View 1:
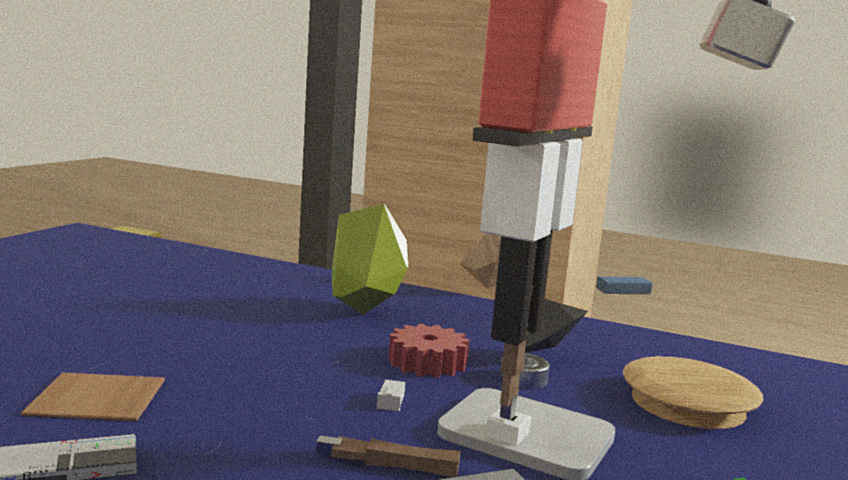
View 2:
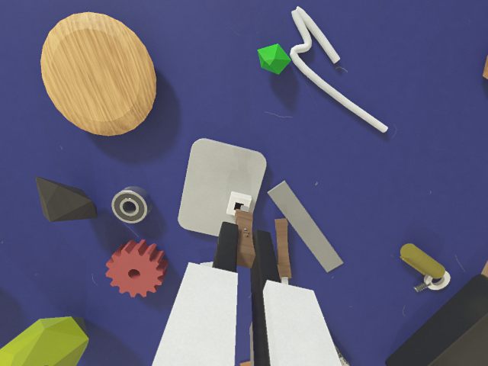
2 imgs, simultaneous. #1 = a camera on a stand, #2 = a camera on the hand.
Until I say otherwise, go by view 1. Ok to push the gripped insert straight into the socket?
No. Shift the gripped insert 1.4 mm right and 4.3 mm away from the camera. Then slide it straight in.
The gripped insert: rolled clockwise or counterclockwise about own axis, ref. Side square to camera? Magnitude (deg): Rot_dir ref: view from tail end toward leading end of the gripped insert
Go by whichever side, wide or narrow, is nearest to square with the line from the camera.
Unclear from this view: probably between 26.0° clockwise and 14.0° counterclockwise. I'd look again from closer, or from another side.
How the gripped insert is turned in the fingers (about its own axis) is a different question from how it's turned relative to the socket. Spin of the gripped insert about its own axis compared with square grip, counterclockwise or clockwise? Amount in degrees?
Hard to tell from this view: somewhere between 28.0° clockwise and 5.0° counterclockwise. A closer look or another angle would help.
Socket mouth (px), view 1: (509, 417)
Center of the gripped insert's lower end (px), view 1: (506, 416)
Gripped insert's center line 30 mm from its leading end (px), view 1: (512, 363)
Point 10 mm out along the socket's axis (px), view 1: (511, 399)
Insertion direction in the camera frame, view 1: [-0.08, 0.97, 0.22]
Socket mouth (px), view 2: (238, 206)
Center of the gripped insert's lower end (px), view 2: (243, 208)
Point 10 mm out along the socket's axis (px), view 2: (238, 211)
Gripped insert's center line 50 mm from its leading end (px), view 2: (243, 239)
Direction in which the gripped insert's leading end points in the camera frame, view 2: [0.00, -0.30, 0.95]
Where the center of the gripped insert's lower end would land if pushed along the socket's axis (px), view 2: (243, 208)
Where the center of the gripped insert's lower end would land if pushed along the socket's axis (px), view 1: (506, 420)
